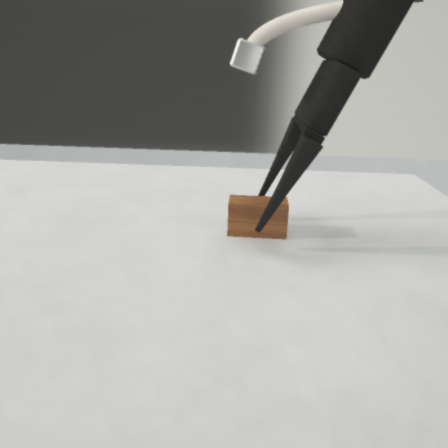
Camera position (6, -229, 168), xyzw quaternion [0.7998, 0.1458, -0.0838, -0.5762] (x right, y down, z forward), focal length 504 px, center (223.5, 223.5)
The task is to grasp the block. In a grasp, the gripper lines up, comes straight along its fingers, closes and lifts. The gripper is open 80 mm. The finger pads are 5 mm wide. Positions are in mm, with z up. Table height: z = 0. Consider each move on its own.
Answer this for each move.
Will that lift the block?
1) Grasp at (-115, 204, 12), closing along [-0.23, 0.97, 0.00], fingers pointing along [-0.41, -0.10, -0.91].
Yes
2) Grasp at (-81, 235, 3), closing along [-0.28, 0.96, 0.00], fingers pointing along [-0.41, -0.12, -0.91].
No
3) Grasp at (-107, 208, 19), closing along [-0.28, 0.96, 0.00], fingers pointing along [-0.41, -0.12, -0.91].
Yes
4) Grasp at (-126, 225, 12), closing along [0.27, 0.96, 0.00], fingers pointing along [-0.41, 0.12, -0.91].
Yes
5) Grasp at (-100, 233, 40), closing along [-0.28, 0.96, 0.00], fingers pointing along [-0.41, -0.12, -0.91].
No
